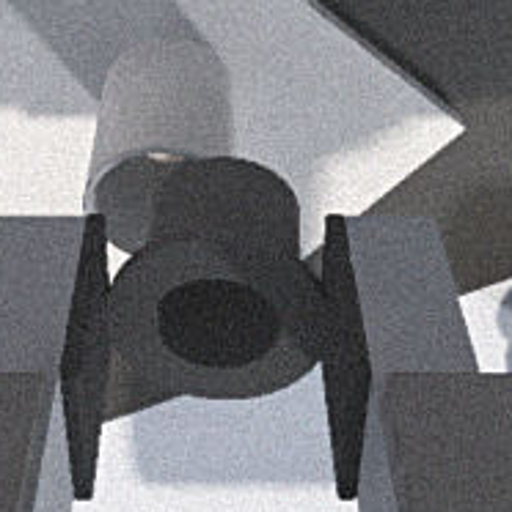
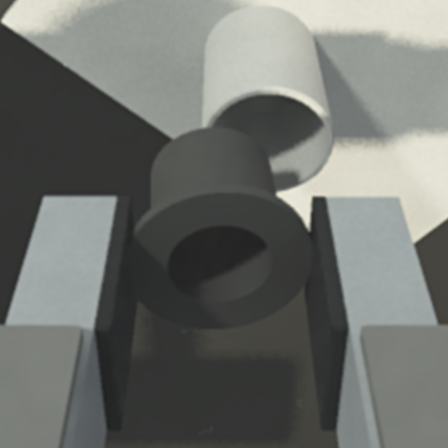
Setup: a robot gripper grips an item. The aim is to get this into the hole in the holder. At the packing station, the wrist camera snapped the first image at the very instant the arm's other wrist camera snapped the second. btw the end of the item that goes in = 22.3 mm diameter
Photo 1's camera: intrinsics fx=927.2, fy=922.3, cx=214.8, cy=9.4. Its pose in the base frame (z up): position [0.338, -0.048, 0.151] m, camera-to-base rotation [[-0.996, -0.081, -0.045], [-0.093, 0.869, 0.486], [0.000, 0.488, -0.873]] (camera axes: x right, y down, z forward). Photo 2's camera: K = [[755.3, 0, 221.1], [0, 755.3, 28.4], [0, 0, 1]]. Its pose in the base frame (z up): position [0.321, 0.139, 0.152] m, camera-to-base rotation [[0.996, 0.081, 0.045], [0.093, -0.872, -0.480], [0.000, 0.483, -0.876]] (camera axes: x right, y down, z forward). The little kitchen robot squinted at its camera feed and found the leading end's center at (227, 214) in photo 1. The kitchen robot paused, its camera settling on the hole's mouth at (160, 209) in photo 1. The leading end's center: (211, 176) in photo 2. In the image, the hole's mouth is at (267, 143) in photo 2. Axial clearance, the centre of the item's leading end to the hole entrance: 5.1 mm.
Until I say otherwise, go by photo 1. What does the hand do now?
Swing the item's back end 4 degrees right, pivoting on its leading end. Shift the item 10.4 mm left and 3.9 mm to the far side. Then guide it straight in.
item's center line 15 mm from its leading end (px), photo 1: (220, 287)
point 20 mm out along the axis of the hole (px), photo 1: (153, 305)
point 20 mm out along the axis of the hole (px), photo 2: (274, 218)
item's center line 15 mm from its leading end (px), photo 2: (217, 234)
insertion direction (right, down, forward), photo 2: [0.00, -0.48, 0.88]
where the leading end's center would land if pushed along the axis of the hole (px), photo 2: (211, 158)
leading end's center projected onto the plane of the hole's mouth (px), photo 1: (227, 192)
